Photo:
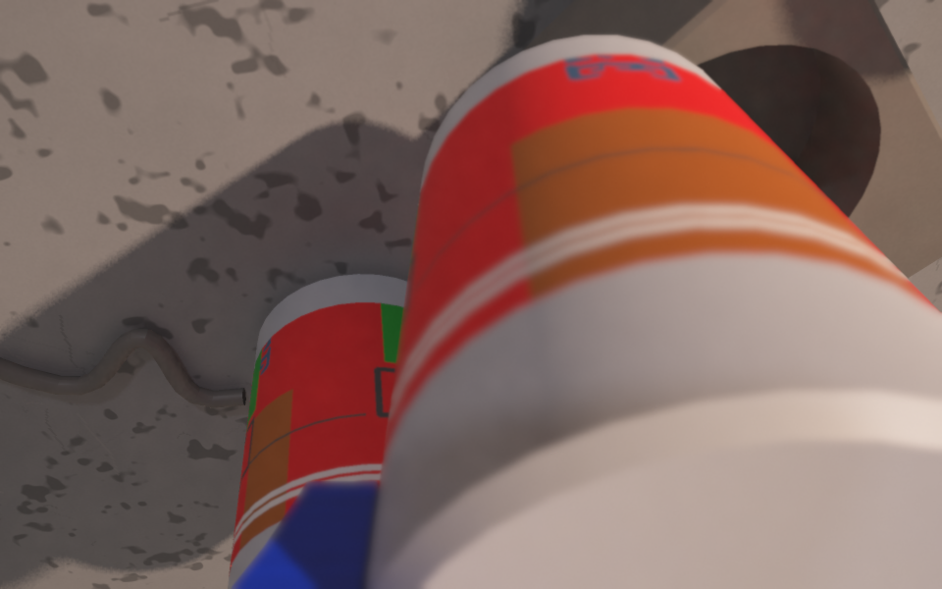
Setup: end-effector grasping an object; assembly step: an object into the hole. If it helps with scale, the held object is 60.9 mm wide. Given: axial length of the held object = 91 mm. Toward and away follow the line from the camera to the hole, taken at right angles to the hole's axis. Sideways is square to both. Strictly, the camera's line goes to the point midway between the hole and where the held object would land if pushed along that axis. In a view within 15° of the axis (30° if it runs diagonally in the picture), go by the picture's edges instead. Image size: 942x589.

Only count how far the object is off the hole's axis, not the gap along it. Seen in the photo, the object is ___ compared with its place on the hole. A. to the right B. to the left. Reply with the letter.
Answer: B
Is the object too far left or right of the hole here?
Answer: left
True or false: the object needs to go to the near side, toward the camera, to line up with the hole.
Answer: False
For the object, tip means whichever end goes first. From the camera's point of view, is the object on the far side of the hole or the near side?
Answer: The near side
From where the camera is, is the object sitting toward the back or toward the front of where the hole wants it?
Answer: front
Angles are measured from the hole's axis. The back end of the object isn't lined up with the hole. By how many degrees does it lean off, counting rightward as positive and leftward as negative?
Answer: -2°
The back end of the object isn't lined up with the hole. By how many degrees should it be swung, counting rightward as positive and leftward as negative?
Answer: +2°
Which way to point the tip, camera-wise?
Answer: Toward the camera.
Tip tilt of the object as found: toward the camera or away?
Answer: As found, the tip is tilted 11° away from the camera.
